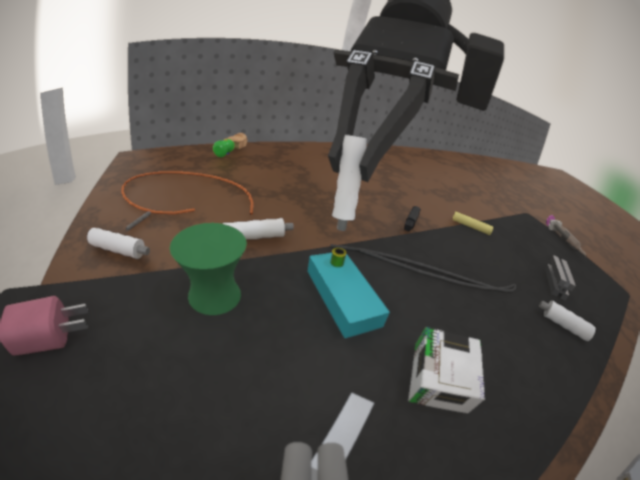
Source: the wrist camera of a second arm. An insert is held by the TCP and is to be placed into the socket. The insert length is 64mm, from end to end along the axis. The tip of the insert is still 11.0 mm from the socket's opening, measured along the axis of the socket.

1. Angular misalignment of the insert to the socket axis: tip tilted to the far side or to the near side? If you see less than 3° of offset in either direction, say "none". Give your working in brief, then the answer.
If it were straight, the insert would be seen about 59° from end-on
It's seen about 72° from end-on
Its top leans 72 - 59 = 13° to the far side, so its tip points to the near side
Answer: near side

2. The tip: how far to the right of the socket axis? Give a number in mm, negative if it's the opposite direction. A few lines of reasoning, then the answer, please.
Tip at (341, 229), socket at (339, 251)
Gap along the axis ≈ 11.0 mm
Pushed straight in, it lands at (338, 242)
Its miss has a component of 2.8 px left
Scale that way ≈ 1.43 px/mm
Offset = 2.8 / 1.43 = 2.0 mm
Answer: -2.0

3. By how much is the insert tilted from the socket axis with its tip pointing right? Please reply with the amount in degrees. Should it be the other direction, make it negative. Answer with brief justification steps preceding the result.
Tip at (341, 229)
50 mm back along its center line: (352, 157)
If it were straight, that would be at (354, 161)
The difference has a component of 2.7 px left
At about 1.57 px/mm, that's 2.7 / 1.57 = 1.7 mm
Its top leans asin(1.7 / 50) = 2° that way, so its tip points right
Answer: +2

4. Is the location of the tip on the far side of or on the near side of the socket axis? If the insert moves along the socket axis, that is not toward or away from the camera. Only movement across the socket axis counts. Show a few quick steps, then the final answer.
Tip at (341, 229), socket at (339, 251)
Gap along the axis ≈ 11.0 mm
Pushed straight in, it lands at (338, 242)
Its miss has a component of 9.0 px to the far side
Scale that way ≈ 0.81 px/mm
Offset = 9.0 / 0.81 = 11.1 mm
Answer: far side

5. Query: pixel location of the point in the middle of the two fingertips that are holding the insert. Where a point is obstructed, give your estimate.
(348, 169)

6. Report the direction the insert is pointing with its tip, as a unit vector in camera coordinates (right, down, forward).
[-0.13, 0.94, 0.32]

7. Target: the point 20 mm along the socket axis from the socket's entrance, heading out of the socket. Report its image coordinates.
(344, 226)
